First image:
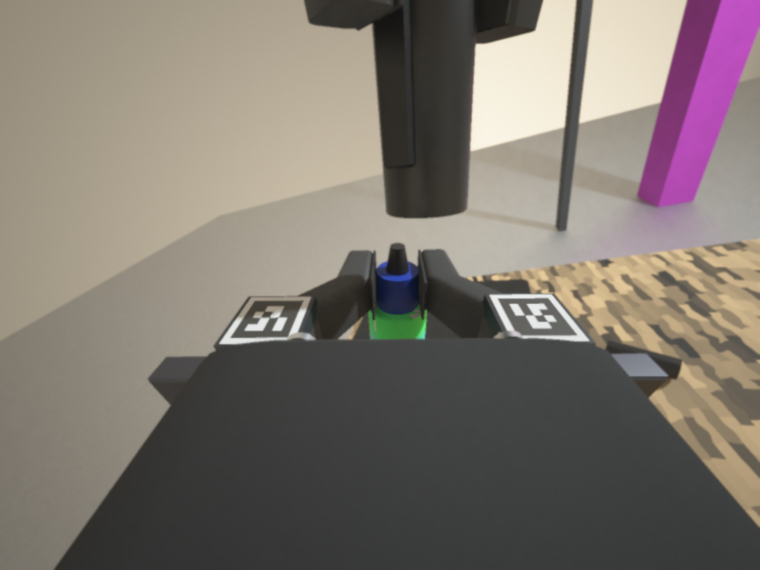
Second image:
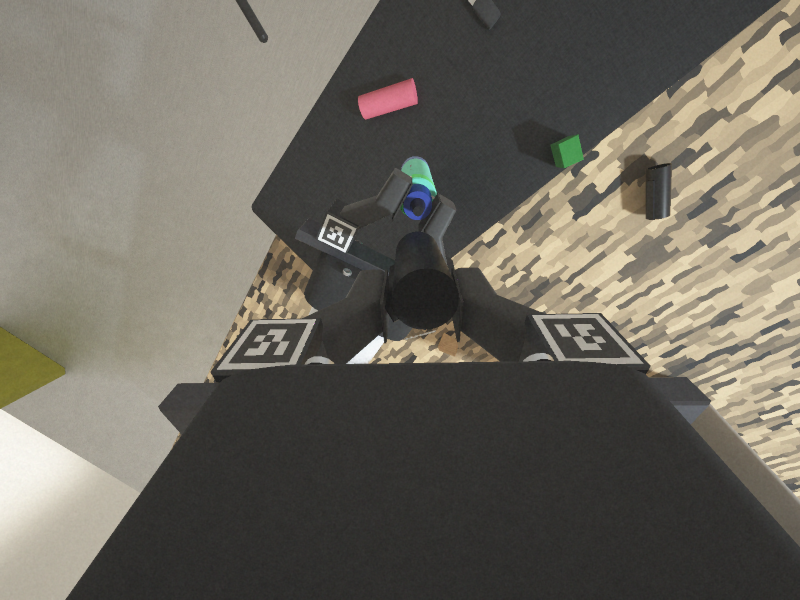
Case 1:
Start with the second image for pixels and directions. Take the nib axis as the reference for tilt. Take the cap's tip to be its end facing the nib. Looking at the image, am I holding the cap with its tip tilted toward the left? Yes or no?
Yes
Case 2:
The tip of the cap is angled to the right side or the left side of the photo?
It is angled to the left side.
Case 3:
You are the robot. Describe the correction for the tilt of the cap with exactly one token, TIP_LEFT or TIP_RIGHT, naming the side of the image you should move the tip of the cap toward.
TIP_RIGHT
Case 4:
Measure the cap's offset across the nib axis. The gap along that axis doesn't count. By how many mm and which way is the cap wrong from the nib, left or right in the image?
1 mm left
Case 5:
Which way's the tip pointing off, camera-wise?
Away from the camera.
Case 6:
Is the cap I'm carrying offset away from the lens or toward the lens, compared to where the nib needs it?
It's offset away from the lens.
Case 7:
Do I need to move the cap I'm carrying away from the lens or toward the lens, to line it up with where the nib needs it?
I need to move it toward the lens.
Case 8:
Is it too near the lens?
No
